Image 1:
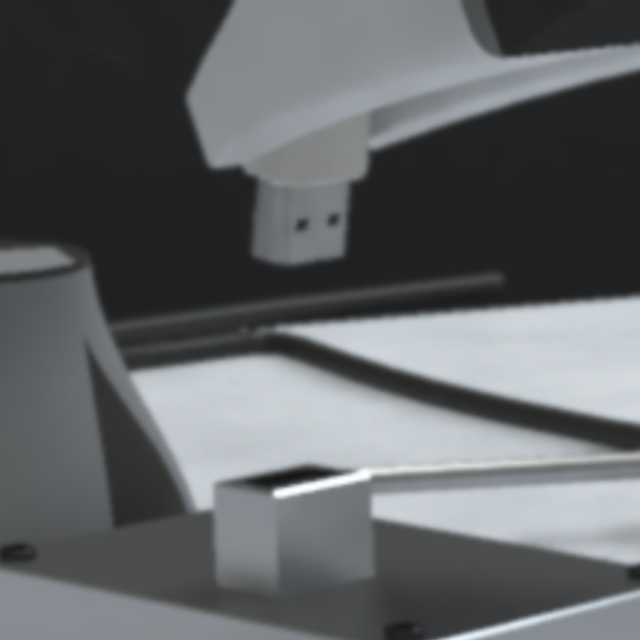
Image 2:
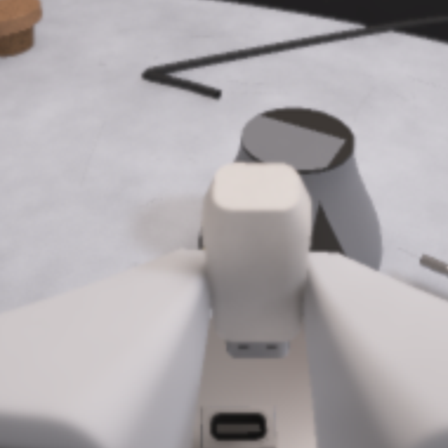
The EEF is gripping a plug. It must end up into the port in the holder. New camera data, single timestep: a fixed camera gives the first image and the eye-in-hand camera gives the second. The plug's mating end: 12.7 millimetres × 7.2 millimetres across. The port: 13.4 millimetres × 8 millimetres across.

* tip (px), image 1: (297, 253)
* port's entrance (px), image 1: (291, 477)
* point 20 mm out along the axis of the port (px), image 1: (286, 332)
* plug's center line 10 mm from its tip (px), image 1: (303, 181)
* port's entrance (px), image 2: (238, 426)
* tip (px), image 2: (257, 343)
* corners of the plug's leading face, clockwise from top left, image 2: (227, 327), (289, 327), (289, 359), (225, 358)
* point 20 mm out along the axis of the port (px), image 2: (237, 378)
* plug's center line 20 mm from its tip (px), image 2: (257, 291)
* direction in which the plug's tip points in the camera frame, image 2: [-0.03, 0.59, 0.80]
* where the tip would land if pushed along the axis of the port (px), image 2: (256, 420)
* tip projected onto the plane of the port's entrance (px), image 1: (306, 471)
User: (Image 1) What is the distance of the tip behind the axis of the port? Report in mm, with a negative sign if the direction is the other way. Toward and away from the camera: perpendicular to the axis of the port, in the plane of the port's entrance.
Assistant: +4.1
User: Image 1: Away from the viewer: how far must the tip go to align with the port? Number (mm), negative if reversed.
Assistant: -4.1
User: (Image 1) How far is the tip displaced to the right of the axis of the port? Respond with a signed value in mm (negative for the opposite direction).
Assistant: +2.0
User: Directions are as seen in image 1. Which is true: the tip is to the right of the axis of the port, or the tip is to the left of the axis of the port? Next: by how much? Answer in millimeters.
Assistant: 2.0 mm right
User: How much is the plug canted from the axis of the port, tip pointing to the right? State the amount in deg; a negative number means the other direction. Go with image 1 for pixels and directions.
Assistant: -7
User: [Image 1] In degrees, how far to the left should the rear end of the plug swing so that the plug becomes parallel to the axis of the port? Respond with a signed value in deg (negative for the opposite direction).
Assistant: +7
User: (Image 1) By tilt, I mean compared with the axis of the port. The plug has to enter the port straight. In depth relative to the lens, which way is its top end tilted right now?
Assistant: Toward the lens
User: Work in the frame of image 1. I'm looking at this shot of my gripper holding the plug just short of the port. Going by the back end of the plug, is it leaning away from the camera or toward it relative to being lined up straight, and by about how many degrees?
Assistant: Toward the camera, 10°
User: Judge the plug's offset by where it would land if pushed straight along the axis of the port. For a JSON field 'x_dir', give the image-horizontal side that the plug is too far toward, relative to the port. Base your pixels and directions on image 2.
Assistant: right
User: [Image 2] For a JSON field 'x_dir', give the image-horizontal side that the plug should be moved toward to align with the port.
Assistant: left
